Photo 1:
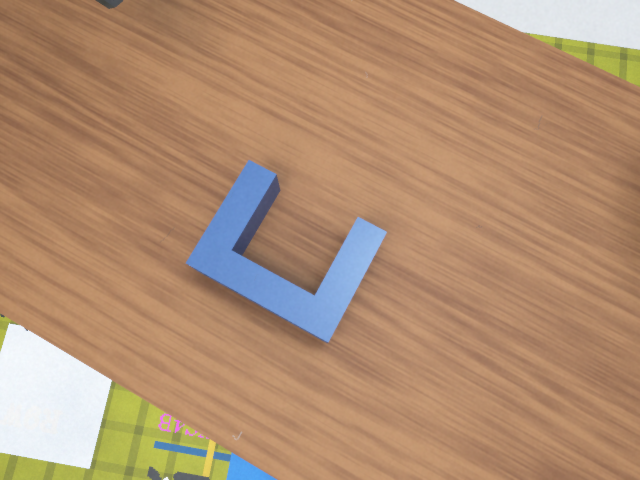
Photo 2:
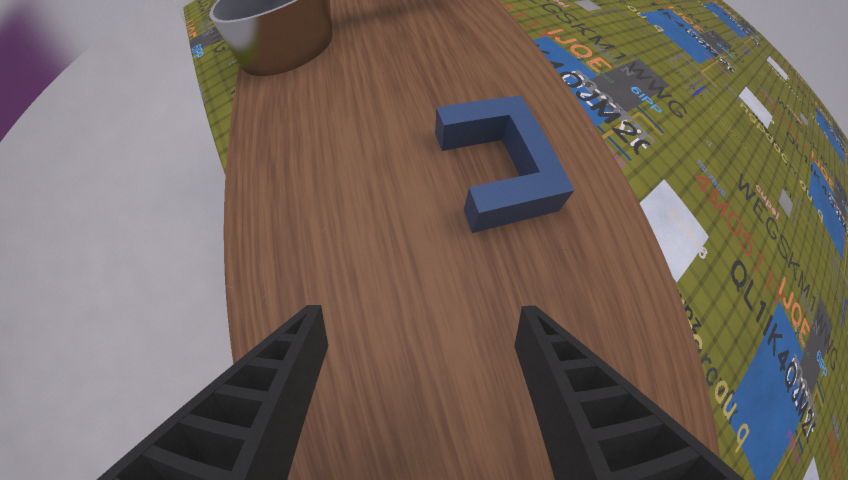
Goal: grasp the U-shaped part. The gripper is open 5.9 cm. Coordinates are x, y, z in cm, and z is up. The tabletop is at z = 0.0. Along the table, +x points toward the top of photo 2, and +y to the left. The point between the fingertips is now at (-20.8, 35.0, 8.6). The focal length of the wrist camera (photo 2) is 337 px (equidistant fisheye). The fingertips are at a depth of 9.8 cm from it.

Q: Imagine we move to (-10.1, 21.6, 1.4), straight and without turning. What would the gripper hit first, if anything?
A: The U-shaped part

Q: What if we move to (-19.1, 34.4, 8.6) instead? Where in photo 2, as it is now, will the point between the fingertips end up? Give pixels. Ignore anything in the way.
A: (442, 273)

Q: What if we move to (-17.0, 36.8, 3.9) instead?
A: (383, 259)

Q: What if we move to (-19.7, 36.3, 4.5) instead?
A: (391, 315)

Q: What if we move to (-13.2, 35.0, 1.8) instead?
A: (422, 208)

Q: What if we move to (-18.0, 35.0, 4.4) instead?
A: (421, 278)

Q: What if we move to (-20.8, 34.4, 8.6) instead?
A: (440, 329)

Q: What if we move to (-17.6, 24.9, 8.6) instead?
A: (671, 231)
